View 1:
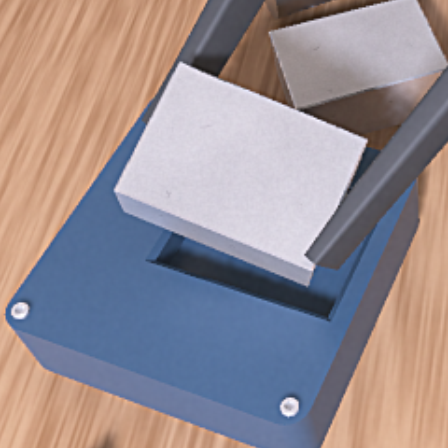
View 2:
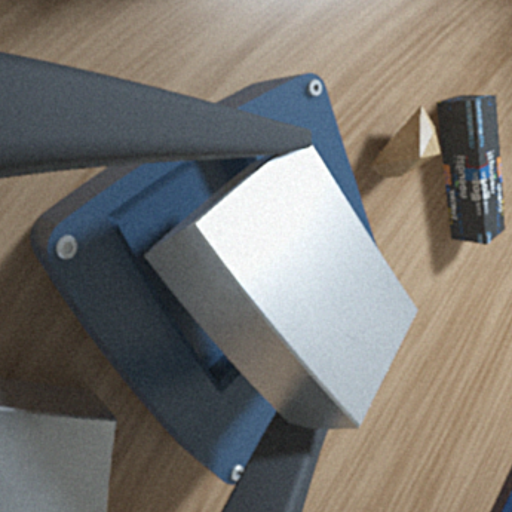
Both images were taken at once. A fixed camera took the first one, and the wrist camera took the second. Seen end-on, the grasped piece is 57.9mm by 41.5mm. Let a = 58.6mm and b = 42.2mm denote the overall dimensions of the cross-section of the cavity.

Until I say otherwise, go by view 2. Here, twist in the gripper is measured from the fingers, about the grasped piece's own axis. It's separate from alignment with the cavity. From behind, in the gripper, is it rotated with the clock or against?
against
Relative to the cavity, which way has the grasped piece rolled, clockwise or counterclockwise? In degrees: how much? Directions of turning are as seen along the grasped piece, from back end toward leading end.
1° counterclockwise
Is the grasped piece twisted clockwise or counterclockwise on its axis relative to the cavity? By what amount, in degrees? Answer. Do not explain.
1° counterclockwise
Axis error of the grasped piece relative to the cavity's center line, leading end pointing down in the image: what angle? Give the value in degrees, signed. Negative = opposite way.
22
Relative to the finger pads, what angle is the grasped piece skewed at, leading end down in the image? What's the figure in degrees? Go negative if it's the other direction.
20
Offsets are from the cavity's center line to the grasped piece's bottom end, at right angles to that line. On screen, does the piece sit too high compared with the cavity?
No
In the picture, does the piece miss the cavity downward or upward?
It misses downward in the picture.
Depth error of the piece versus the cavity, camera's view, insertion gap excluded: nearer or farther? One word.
farther
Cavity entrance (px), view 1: (268, 229)
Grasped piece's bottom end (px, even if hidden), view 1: (245, 187)
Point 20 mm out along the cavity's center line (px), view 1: (258, 192)
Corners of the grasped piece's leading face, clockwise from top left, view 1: (185, 94), (356, 165), (306, 284), (127, 211)
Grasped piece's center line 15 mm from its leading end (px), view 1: (244, 173)
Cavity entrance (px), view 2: (226, 263)
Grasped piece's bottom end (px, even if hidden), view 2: (265, 295)
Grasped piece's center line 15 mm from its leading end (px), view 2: (302, 283)
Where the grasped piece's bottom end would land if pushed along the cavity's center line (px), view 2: (230, 284)
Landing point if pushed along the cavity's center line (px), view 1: (254, 220)
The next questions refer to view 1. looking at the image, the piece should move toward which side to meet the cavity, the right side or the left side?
the right side
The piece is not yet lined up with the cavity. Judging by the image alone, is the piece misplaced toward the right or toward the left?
Toward the left
